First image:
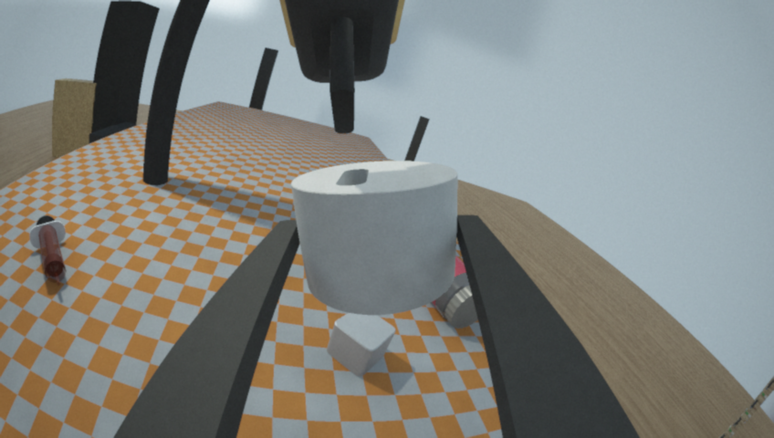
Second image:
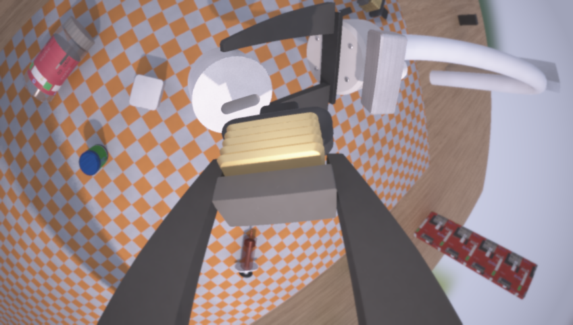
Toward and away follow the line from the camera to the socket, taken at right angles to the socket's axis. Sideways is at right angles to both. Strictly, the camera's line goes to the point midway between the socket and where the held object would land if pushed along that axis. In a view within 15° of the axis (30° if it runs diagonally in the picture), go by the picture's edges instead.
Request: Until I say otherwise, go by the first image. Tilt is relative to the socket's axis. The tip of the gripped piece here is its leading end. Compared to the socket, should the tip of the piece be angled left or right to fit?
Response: Right.
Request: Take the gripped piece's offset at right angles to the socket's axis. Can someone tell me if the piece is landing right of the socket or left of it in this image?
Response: It's landing left of it.
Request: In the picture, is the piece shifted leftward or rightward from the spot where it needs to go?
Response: It's shifted leftward.
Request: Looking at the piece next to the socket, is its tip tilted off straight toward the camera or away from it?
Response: Its tip is tilted off toward the camera.
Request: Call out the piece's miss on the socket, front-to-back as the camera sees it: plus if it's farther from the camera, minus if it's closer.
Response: -19 mm
